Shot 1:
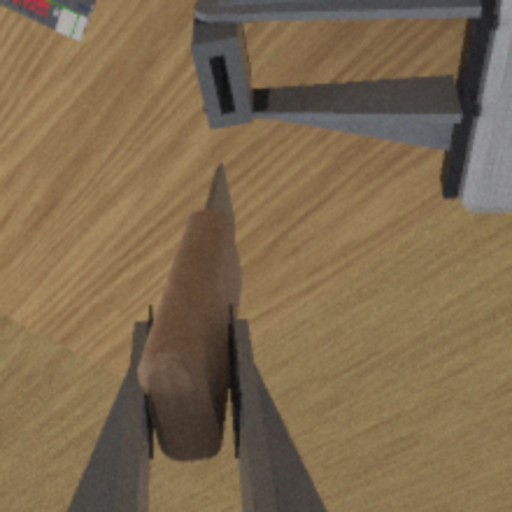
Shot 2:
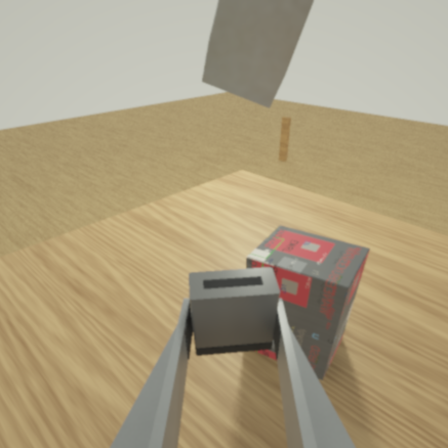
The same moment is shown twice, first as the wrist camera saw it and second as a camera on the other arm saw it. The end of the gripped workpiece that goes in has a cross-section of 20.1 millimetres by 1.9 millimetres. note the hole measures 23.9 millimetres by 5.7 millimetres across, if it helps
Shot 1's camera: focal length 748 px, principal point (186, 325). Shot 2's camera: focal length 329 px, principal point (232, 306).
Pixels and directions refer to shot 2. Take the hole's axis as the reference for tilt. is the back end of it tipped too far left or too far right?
right
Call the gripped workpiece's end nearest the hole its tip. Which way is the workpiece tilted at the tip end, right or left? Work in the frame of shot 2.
Left
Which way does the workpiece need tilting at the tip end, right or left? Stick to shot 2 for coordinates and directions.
Right
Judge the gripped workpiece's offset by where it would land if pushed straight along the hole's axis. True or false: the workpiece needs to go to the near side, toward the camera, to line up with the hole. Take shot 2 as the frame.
False
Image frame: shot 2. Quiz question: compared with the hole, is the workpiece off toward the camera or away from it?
Toward it
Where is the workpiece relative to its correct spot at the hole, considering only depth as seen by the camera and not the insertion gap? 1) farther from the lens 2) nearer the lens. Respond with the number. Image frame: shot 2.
2
